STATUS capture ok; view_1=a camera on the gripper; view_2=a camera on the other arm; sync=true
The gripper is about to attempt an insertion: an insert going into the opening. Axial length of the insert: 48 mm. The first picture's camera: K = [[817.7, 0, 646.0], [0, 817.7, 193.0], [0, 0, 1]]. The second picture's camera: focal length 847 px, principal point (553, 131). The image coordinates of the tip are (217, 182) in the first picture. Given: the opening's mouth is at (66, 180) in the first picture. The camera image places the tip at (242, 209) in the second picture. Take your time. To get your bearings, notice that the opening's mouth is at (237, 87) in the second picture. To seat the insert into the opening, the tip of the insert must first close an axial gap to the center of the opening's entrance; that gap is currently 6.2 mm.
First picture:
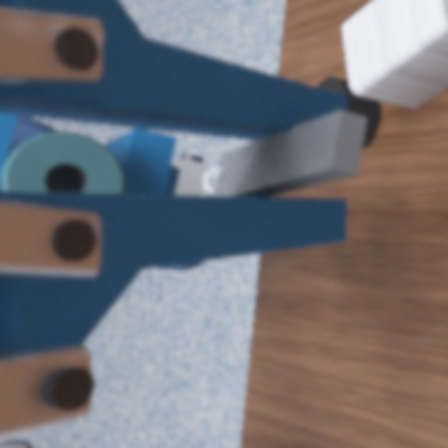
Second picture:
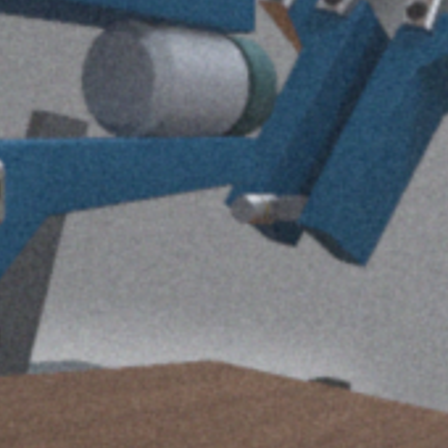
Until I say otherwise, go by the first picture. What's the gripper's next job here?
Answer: Tilt the insert's back end 4° left and 3° toward the bottom of the picture, pivoting on its tip. Move the insert 20.7 mm left. Then guide it straight in.
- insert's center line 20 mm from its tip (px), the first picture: (264, 168)
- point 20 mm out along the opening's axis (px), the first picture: (87, 173)
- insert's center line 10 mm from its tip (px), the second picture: (276, 208)
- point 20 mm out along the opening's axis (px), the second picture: (309, 92)
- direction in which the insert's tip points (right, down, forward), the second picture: [-0.24, -0.06, -0.97]
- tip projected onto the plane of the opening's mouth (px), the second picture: (217, 213)
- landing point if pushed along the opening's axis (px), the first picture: (207, 184)

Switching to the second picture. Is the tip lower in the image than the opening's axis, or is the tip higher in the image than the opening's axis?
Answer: lower

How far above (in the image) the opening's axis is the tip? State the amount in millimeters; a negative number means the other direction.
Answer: -20.2
